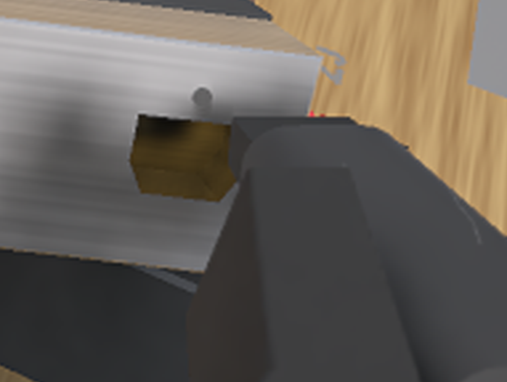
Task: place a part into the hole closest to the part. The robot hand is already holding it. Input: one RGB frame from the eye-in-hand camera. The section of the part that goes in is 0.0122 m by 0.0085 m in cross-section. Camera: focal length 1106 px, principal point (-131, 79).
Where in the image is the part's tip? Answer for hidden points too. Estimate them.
(285, 153)

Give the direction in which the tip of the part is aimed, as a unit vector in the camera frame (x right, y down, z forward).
[0.02, -0.33, 0.95]

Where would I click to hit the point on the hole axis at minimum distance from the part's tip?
(200, 176)

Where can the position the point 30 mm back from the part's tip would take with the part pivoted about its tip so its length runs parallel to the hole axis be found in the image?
(416, 284)

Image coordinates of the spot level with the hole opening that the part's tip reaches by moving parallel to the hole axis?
(270, 138)

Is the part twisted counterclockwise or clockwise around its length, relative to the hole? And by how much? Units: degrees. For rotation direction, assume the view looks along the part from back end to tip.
counterclockwise, 8 degrees

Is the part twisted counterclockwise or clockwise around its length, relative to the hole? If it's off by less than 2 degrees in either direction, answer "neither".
counterclockwise

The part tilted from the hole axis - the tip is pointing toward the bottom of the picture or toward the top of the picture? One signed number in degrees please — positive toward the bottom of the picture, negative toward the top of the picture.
-3

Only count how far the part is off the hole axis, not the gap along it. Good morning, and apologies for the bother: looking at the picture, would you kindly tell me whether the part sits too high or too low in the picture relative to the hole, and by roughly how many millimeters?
Too high, by 2.5 mm

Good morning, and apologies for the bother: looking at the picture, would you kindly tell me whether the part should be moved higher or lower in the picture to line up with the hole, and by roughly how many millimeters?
Lower, by 2.5 mm
